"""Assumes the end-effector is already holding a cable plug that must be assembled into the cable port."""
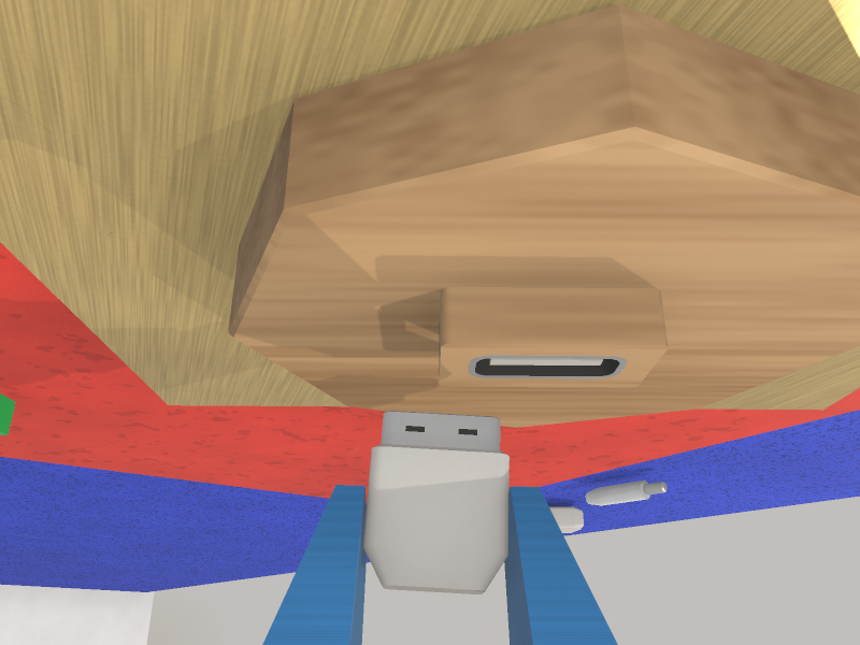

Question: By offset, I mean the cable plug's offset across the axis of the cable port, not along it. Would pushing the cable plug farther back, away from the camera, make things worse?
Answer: Yes
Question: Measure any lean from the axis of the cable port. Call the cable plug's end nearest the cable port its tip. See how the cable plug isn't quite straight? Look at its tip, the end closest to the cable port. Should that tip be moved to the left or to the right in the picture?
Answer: Left
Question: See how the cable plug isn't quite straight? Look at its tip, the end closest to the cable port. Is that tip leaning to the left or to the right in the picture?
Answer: Right
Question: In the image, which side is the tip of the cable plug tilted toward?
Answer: Right
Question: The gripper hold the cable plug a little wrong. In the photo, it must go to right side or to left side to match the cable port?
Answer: Right side
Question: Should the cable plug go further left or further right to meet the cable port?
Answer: right
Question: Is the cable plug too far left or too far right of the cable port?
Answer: left
